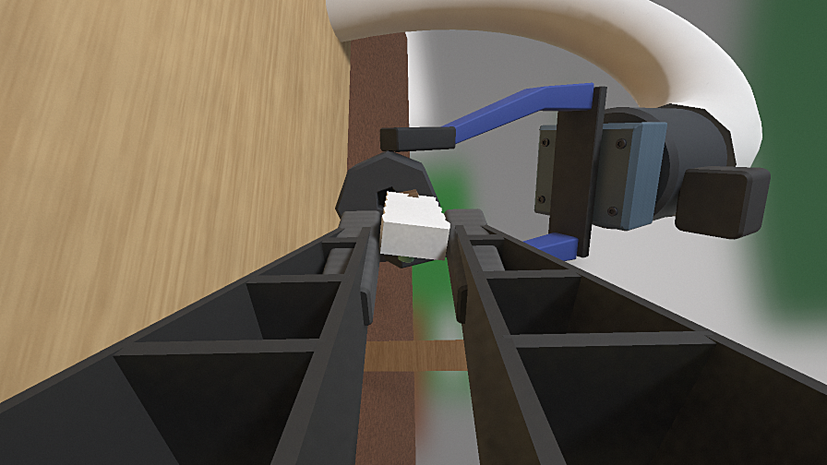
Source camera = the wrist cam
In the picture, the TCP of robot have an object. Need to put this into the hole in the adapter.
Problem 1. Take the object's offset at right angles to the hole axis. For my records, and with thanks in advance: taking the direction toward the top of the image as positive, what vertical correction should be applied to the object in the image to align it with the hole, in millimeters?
-2.4 mm
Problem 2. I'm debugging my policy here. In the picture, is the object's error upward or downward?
Upward
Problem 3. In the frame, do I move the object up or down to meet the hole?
down
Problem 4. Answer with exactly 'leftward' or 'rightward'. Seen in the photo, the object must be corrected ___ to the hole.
leftward
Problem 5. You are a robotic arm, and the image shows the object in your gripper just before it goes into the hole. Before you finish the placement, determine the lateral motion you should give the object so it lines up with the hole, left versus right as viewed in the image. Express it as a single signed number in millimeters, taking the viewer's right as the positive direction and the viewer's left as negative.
-7.0 mm
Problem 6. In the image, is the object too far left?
No
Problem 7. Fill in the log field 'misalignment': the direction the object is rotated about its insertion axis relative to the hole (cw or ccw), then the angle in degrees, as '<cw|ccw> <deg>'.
cw 8.5
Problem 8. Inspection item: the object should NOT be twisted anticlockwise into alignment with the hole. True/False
False
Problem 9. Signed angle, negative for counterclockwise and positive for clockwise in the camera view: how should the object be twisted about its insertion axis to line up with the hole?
-8.5°
